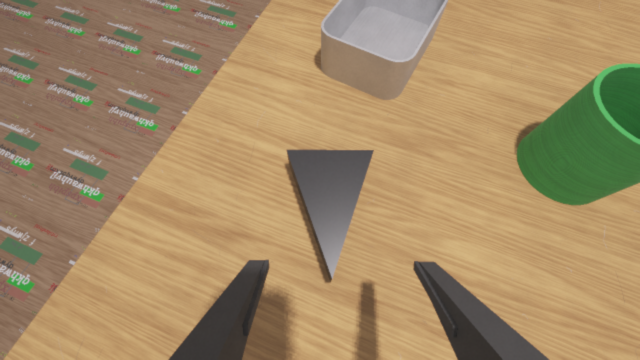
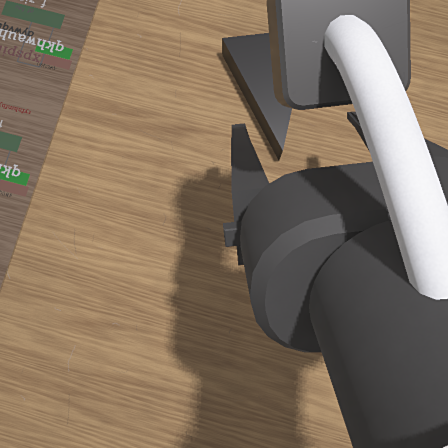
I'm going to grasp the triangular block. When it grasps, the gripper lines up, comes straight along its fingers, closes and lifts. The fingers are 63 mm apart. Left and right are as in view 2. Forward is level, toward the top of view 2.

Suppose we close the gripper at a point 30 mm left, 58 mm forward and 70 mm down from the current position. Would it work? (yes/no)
no
